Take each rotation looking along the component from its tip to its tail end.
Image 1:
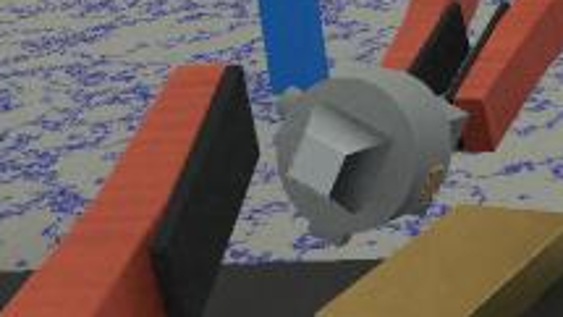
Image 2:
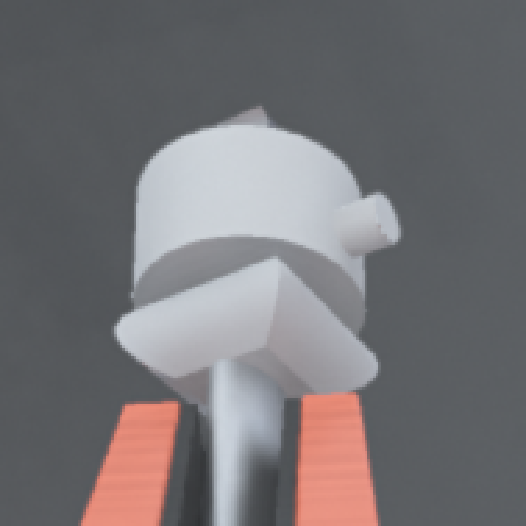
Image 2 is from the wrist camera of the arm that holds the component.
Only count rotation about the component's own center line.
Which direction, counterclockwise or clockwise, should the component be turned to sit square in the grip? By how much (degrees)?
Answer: counterclockwise, 26.7°
